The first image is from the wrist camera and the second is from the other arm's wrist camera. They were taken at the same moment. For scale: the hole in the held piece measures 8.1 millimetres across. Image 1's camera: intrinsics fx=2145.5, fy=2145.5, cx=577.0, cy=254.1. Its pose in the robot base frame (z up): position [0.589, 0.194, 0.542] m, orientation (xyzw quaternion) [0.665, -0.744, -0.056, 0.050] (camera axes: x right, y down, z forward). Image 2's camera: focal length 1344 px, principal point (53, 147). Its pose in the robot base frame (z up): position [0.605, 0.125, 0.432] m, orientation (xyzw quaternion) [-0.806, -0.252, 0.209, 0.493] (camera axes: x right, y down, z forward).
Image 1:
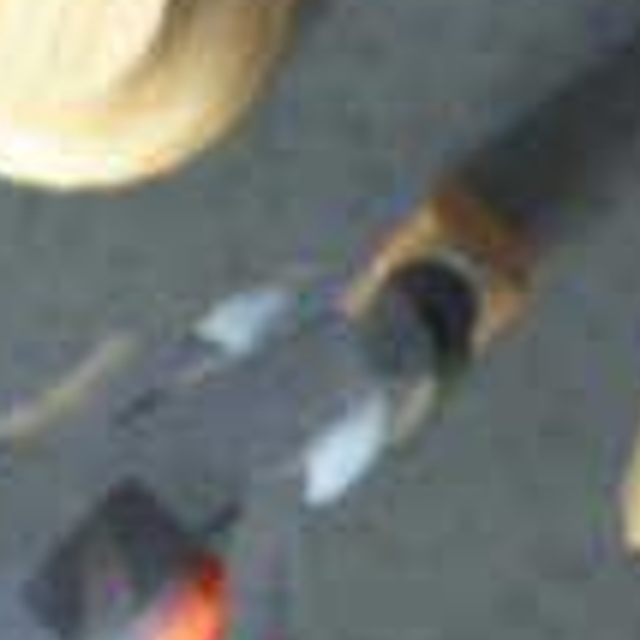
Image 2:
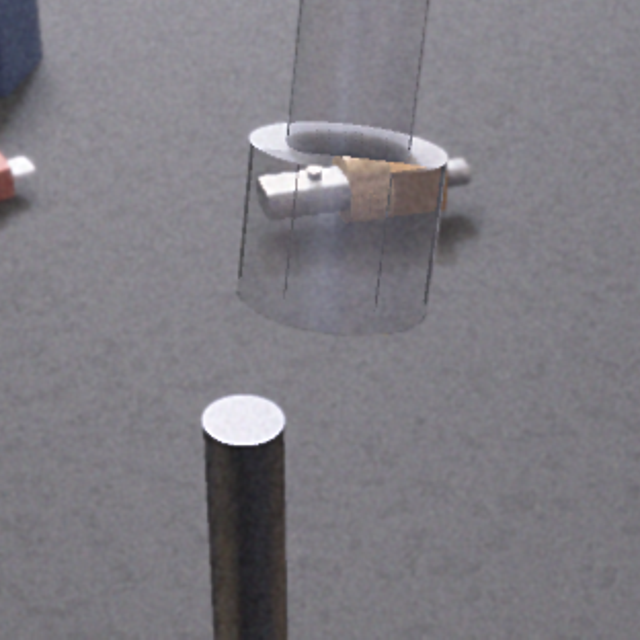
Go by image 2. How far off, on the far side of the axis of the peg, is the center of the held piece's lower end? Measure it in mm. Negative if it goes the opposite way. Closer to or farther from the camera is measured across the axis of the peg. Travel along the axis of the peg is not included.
-3.3
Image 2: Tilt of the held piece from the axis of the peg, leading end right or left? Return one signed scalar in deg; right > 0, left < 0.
-6
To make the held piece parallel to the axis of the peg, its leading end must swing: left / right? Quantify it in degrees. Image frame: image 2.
6 deg right
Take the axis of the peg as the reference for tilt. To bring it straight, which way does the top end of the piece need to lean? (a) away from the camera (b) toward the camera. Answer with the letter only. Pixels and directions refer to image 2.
b
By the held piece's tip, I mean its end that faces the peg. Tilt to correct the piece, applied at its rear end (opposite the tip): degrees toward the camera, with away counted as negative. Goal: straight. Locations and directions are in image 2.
11°
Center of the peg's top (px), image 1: (383, 417)
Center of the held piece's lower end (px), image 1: (339, 360)
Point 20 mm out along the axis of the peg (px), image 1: (361, 472)
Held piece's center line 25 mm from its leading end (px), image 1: (224, 435)
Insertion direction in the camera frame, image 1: [0.00, -0.15, 0.99]
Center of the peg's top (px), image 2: (243, 419)
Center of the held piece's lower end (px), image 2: (329, 300)
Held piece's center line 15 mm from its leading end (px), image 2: (348, 137)
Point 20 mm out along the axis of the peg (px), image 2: (237, 240)
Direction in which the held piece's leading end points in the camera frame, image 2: [-0.05, 0.96, 0.26]
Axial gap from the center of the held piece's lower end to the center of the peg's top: 15.7 mm
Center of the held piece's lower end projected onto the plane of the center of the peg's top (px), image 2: (329, 442)
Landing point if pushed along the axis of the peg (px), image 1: (358, 325)
